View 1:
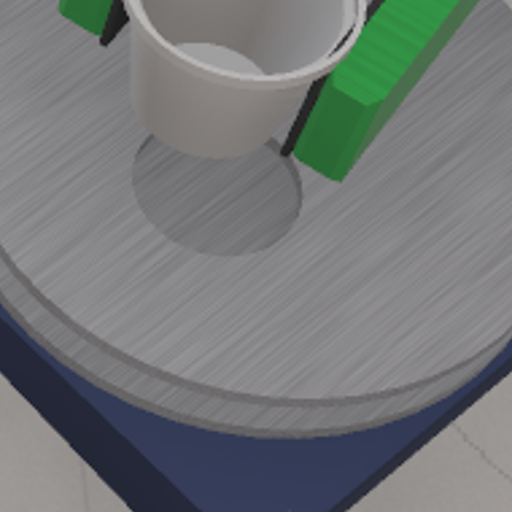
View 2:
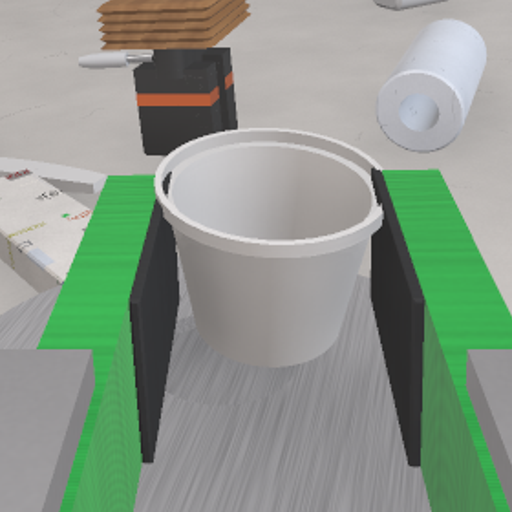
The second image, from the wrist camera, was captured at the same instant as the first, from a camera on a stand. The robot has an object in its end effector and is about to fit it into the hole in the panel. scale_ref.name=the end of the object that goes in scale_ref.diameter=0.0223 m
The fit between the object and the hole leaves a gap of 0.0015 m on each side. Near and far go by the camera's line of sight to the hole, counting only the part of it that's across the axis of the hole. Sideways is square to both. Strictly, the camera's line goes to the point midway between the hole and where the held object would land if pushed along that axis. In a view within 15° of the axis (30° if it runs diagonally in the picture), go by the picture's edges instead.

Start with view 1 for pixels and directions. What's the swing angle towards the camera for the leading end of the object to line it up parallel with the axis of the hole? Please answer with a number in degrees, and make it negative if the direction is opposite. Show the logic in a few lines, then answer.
If it were straight, the object would be seen about 37° from end-on
It's seen about 42° from end-on
Its rear end leans 42 - 37 = 5° farther from the camera, so its leading end points closer to the camera
Final answer: -5
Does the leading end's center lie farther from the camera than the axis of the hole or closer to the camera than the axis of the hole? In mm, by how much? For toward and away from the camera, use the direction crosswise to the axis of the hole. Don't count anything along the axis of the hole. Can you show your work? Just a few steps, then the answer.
View 1: leading end at (205, 99), hole at (217, 184)
View 2: leading end at (266, 317), hole at (221, 354)
Let g be the gap along the axis, d the offset away from view 1's camera, and s the offset to the right in view 1
s ≈ -6.0 mm
In view 1 it looks 11.1 mm out along the axis: 0.57 g + 0.82 d + 0.01 s = 11.1
In view 2 it looks 5.3 mm out along the axis: 0.82 g - 0.56 d - 0.11 s = 5.3
Solving: g = 10.1 mm, d = 6.6 mm
Final answer: Farther, 6.6 mm
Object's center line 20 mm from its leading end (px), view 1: (237, 8)
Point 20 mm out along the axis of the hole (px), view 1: (247, 108)
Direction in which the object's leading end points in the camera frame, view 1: [-0.02, 0.58, 0.82]
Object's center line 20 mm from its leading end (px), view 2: (270, 205)
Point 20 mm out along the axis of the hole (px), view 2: (218, 245)
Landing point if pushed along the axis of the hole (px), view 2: (267, 373)
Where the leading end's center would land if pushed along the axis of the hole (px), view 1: (191, 137)
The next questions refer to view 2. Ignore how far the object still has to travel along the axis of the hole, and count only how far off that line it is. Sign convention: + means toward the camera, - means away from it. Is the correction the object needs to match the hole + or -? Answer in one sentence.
The correction is -.
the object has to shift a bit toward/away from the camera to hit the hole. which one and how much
away, 5.0 mm
